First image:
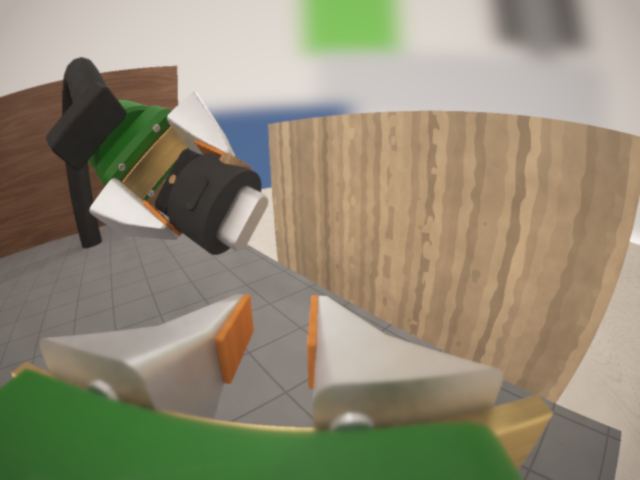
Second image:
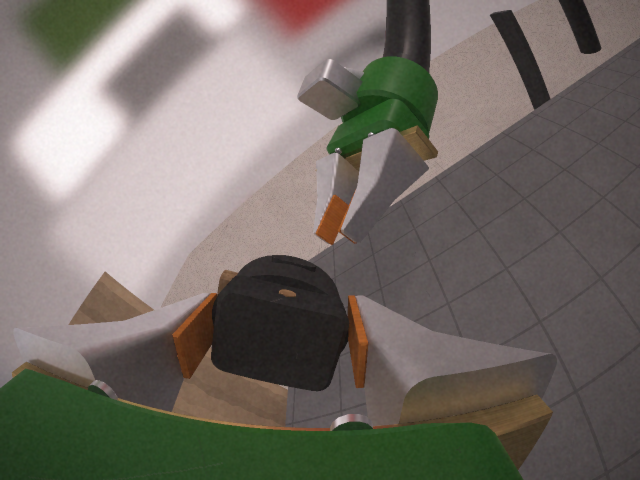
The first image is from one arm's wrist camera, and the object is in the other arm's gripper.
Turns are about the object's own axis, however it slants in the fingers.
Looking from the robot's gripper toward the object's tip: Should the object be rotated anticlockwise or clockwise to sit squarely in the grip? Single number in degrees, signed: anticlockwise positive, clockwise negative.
14
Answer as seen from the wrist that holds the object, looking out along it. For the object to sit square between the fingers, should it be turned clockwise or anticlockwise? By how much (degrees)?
14° anticlockwise
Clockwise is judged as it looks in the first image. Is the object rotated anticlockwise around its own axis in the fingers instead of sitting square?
Yes
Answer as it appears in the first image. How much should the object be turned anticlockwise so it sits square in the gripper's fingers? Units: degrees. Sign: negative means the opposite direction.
-14
